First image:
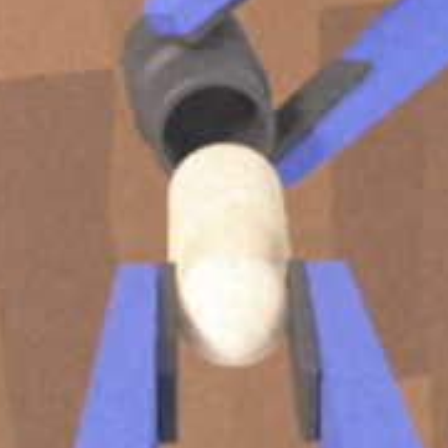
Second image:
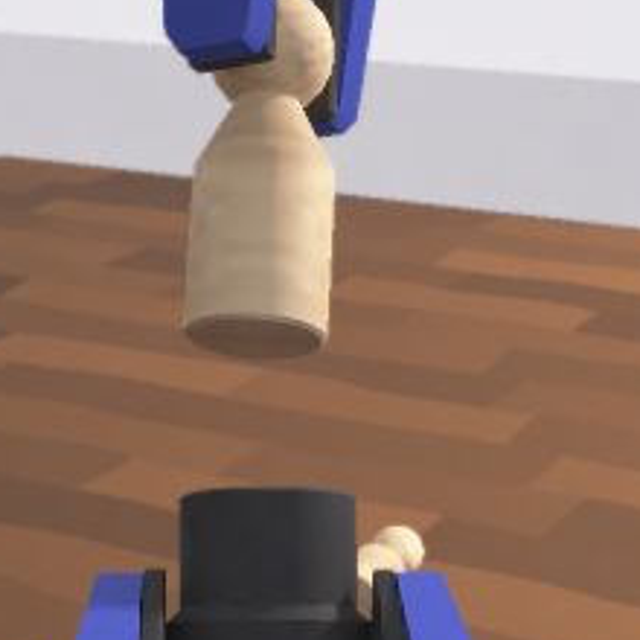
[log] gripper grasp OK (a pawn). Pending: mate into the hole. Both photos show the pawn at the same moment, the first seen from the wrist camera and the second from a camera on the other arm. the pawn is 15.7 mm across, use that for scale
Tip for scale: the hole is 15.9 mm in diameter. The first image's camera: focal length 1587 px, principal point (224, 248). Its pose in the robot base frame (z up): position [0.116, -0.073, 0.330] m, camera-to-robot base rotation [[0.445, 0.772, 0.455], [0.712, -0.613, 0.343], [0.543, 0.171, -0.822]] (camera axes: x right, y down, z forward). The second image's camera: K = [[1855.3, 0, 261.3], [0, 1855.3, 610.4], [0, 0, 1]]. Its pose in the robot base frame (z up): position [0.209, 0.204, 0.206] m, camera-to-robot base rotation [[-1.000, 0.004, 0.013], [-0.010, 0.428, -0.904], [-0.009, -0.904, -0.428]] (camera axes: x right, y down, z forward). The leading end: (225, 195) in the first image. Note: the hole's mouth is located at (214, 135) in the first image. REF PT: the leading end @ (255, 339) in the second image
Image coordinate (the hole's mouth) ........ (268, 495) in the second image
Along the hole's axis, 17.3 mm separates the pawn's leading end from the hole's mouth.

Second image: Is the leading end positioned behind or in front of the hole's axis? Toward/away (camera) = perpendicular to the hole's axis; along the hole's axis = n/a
Behind

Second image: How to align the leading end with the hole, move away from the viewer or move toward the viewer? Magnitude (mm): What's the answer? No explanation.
Toward, 1.9 mm

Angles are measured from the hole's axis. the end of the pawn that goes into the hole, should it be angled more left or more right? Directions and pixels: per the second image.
right

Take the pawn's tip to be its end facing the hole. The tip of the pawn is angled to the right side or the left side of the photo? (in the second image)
It is angled to the left side.

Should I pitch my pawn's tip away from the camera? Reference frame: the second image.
Yes.

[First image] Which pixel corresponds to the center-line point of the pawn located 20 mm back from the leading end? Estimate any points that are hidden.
(229, 259)

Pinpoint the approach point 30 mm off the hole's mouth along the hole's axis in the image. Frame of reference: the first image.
(247, 219)

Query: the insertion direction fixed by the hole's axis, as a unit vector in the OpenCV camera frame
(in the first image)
[-0.15, -0.44, 0.89]

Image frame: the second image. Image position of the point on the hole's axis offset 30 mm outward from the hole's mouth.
(267, 219)

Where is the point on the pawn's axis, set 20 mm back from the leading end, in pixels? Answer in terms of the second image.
(264, 165)

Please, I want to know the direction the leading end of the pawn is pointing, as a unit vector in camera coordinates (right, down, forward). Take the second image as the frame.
[-0.05, 0.99, -0.15]

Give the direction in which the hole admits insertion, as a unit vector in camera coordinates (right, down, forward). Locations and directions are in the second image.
[0.00, 1.00, -0.04]

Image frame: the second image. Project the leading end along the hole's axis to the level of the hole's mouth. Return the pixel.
(255, 497)

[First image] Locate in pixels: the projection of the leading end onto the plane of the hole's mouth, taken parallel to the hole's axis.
(208, 148)
